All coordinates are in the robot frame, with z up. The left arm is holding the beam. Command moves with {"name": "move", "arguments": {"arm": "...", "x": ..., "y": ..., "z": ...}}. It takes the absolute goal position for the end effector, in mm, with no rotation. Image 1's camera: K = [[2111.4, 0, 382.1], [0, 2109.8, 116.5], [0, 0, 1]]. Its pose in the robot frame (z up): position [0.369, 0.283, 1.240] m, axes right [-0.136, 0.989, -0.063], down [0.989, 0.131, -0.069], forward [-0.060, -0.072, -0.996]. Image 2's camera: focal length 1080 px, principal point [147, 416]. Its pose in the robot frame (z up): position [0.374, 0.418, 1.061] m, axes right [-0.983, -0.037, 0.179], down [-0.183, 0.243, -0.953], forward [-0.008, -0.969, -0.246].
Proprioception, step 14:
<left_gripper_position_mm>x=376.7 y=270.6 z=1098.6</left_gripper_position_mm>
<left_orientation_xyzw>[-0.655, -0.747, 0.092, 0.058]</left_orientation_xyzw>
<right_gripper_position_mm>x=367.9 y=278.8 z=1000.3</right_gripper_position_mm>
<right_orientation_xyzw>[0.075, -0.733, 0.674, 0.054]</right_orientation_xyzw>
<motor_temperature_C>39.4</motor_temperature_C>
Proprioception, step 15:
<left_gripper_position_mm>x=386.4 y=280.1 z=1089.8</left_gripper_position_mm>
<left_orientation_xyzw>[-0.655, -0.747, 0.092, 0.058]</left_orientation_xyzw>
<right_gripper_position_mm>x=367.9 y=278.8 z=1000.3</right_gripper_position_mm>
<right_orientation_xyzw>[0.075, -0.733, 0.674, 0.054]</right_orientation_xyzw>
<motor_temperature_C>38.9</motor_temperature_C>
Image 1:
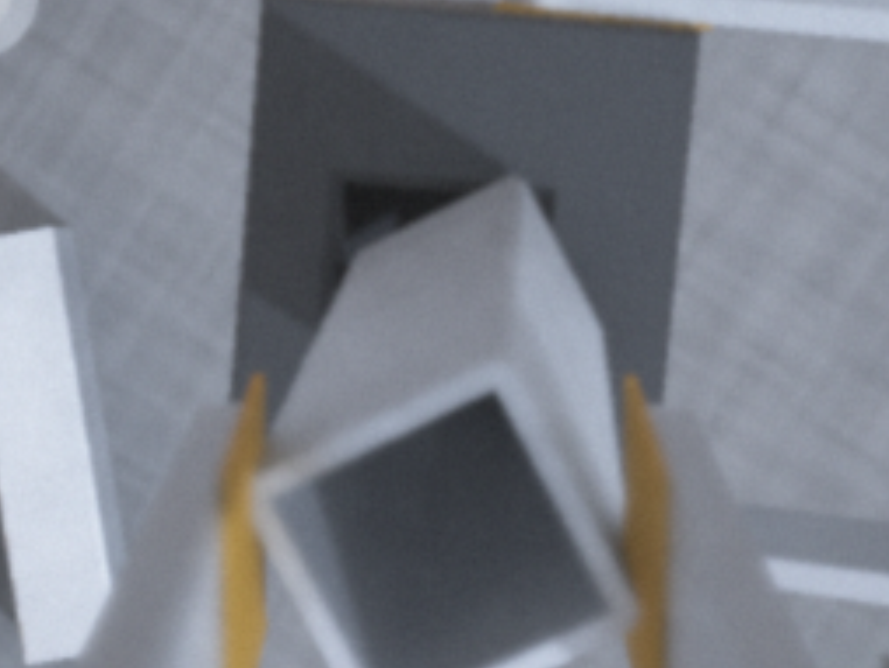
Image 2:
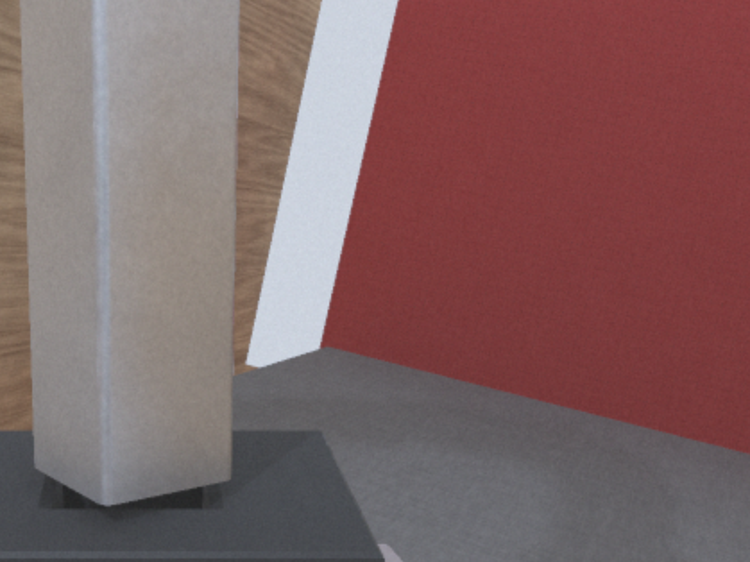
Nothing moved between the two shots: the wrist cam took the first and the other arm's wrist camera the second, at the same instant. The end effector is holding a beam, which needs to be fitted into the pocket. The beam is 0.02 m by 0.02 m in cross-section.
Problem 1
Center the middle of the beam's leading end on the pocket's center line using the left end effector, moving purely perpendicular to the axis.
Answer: {"name": "move", "arguments": {"arm": "left", "x": 386.6, "y": 275.4, "z": 1090.1}}
